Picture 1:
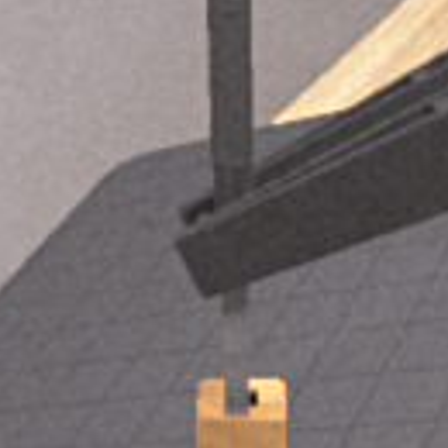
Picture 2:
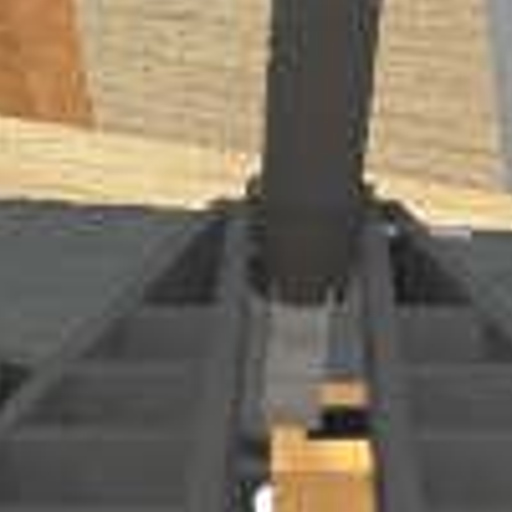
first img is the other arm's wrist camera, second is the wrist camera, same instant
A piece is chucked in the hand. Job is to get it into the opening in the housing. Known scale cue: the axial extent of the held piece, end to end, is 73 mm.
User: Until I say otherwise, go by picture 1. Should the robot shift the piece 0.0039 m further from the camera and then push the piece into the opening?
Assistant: Not yet. Swing the piece's rear end 3 degrees nearer to the camera, pivoting on its tip. Then make that move, and guide it straight in.
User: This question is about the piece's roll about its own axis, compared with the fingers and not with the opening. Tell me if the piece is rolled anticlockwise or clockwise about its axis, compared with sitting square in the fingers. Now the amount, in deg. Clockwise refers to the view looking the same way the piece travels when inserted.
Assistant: 0 degrees
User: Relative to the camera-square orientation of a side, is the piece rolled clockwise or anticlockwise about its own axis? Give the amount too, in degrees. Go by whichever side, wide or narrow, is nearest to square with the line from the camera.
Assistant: Unclear from this view: somewhere between 22 degrees clockwise and 16 degrees anticlockwise. I'd look again from closer, or from another side.
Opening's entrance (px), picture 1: [241, 396]
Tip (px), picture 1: [237, 407]
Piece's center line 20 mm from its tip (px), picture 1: [233, 210]
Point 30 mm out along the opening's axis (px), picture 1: [241, 101]
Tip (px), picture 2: [291, 416]
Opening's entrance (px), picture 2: [339, 422]
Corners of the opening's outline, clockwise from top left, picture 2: [308, 407], [370, 407], [371, 438], [308, 438]
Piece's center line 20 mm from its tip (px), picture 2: [306, 236]
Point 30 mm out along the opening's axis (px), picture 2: [346, 144]
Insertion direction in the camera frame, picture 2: [0.00, 0.74, 0.67]
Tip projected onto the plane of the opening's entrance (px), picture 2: [291, 419]
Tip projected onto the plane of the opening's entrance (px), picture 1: [237, 410]
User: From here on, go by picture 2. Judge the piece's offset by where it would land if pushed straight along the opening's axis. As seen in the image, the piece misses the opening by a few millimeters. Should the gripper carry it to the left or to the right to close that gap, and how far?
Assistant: To the right, 3.9 mm
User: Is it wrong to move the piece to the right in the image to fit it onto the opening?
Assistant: No
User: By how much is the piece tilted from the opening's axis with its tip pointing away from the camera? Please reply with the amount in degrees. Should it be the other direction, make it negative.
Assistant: -1
